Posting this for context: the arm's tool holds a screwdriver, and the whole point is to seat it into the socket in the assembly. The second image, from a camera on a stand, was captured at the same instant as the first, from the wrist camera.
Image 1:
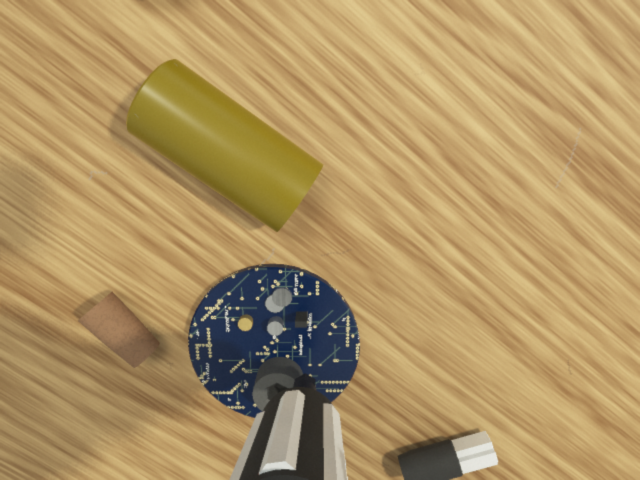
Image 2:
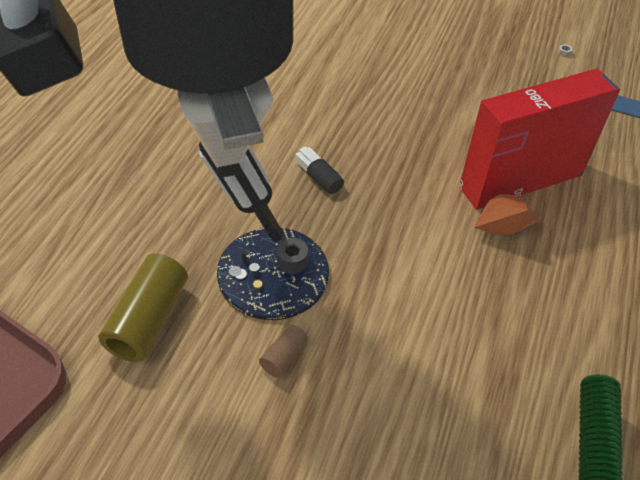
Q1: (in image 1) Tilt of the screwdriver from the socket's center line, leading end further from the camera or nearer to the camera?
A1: further
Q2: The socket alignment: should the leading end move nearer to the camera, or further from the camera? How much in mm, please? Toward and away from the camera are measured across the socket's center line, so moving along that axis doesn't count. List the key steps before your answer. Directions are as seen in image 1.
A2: Image 1: leading end at (305, 384), socket at (277, 395)
Image 2: leading end at (277, 236), socket at (292, 249)
Let g be the gap along the axis, d the offset away from image 1's camera, and s the offset to the right in image 1
s ≈ 9.8 mm
In image 1 it looks -4.8 mm out along the axis: 0.58 g + 0.81 d - 0.04 s = -4.8
In image 2 it looks -8.9 mm across the axis (right is positive): 0.99 d - 0.17 s = -8.9
Solving: g = 2.6 mm, d = -7.3 mm
Final answer: 7.3 mm further
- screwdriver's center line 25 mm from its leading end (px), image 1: (302, 407)
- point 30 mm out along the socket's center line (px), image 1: (268, 455)
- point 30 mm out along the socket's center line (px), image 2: (292, 216)
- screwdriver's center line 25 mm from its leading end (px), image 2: (263, 212)
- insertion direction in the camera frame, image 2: [-0.03, 0.63, 0.77]
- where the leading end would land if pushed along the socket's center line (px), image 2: (277, 239)
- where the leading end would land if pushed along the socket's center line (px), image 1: (305, 380)
